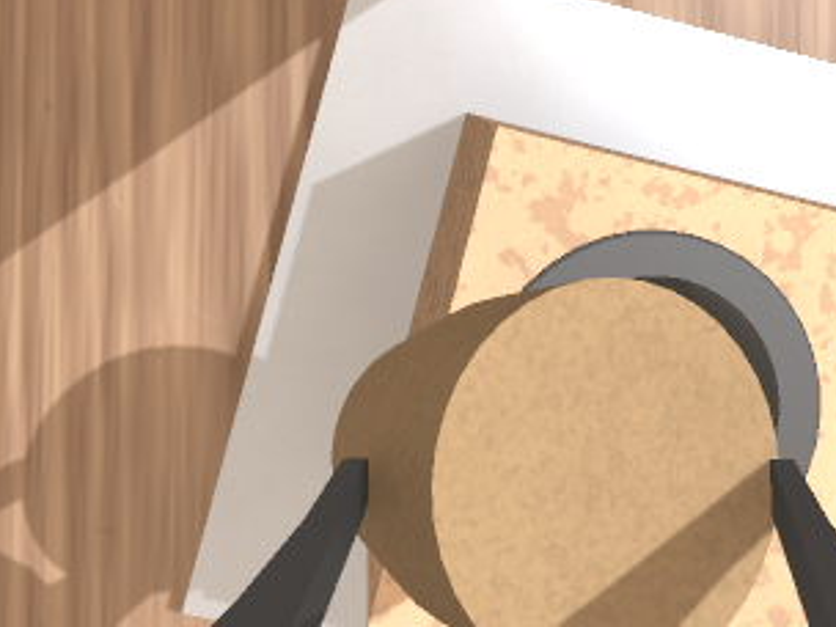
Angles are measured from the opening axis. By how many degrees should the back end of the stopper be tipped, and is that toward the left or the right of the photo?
19°, toward the left.
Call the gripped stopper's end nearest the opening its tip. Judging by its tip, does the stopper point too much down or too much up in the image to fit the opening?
down
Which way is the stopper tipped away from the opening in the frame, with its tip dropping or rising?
dropping
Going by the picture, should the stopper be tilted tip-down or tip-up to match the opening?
tip-up
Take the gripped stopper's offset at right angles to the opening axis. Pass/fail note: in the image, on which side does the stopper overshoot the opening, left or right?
Left
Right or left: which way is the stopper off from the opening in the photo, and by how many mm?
Left, 26.6 mm
